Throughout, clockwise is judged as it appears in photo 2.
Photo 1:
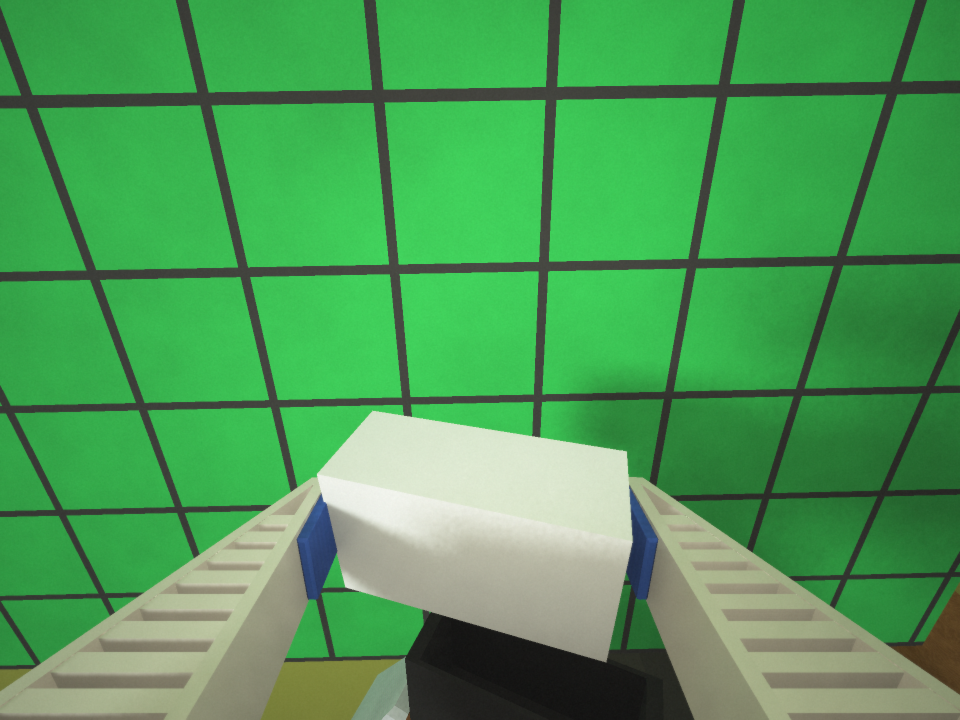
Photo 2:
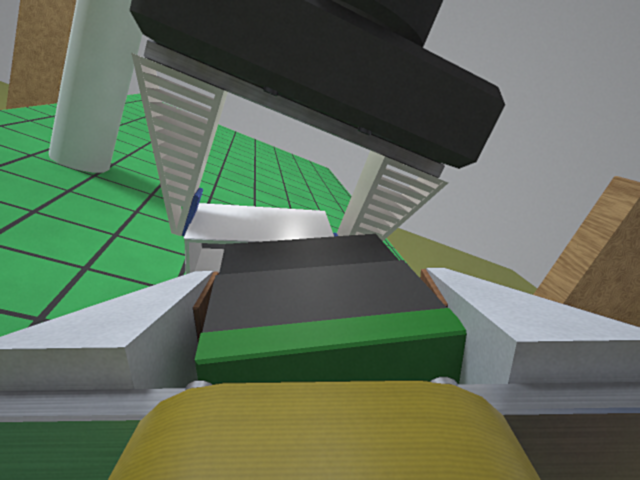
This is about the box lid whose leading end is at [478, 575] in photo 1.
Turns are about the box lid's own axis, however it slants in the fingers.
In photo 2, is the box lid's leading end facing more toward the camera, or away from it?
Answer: Toward

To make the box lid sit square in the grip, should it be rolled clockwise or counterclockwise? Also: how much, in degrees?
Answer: 16° clockwise
